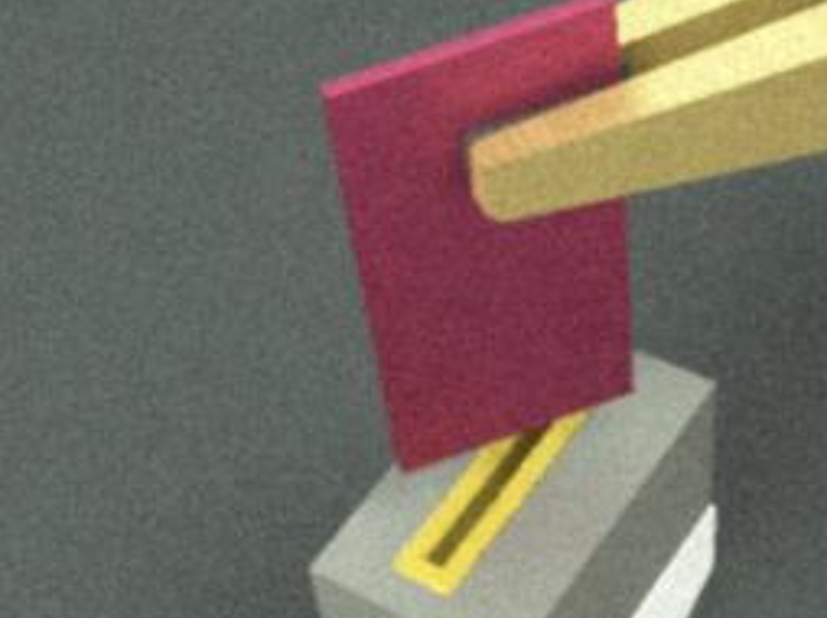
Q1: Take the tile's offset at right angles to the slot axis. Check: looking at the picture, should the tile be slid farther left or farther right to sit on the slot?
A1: Farther left
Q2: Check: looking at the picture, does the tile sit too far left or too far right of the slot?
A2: Too far right
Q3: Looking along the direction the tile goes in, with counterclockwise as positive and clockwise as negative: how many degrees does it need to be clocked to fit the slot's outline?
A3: 36°
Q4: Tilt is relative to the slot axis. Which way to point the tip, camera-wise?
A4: Away from the camera.
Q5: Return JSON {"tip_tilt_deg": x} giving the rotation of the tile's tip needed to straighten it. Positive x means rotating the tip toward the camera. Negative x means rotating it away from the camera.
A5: {"tip_tilt_deg": -2}
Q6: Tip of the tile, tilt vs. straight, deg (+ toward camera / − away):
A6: 2°
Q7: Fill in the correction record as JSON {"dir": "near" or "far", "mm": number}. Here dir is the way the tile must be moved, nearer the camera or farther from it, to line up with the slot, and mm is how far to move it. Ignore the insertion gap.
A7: {"dir": "near", "mm": 2.5}
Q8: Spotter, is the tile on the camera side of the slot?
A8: No
